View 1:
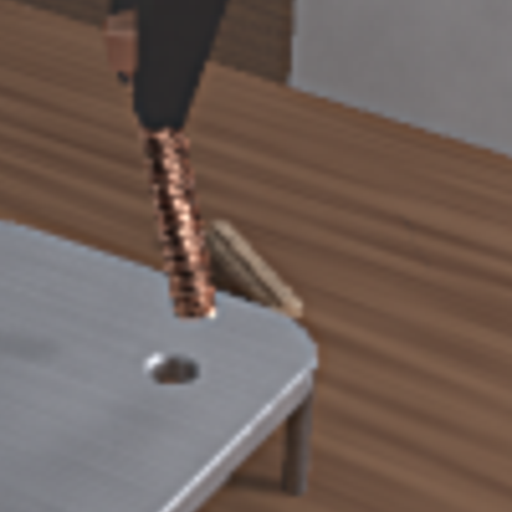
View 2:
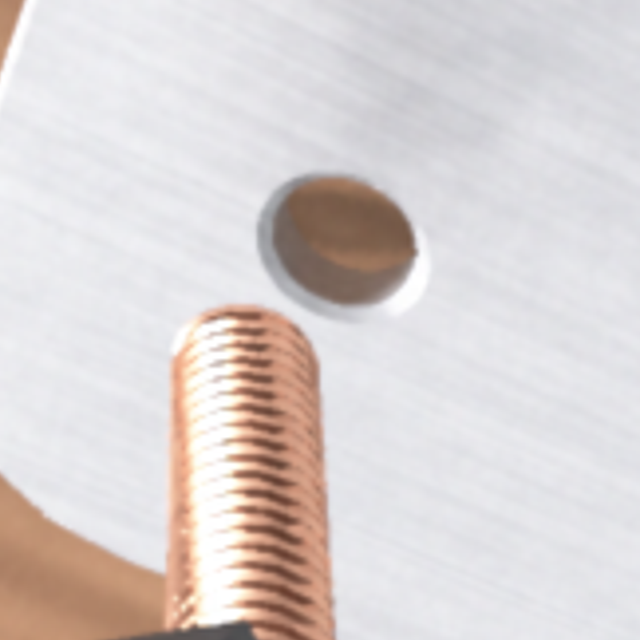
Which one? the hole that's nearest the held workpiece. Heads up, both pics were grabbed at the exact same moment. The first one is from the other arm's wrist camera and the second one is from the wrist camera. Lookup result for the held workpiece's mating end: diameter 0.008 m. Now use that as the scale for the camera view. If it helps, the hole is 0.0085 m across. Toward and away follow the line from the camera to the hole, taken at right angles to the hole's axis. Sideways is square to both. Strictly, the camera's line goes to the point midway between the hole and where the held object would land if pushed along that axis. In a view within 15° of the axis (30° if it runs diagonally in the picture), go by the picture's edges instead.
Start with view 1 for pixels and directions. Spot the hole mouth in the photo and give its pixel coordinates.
[172, 369]
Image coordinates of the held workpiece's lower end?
[195, 310]
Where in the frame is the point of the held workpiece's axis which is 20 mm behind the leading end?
[176, 209]
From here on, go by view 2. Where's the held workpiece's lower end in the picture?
[245, 361]
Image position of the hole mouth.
[343, 249]
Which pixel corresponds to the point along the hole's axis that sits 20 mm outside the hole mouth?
[277, 418]
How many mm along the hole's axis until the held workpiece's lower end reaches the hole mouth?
12 mm
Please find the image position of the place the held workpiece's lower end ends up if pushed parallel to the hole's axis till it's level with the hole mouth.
[285, 266]
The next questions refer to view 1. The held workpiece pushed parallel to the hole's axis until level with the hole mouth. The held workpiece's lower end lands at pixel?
[192, 366]
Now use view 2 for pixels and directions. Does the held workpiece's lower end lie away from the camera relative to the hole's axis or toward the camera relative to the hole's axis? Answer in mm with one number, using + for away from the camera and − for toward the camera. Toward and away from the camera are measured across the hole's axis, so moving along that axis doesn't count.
3
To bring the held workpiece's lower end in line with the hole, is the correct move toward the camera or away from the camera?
Toward
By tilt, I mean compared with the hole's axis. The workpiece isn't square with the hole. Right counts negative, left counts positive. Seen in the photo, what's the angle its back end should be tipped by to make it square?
11.4°
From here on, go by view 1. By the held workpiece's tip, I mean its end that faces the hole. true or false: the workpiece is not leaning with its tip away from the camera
true
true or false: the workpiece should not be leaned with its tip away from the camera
false
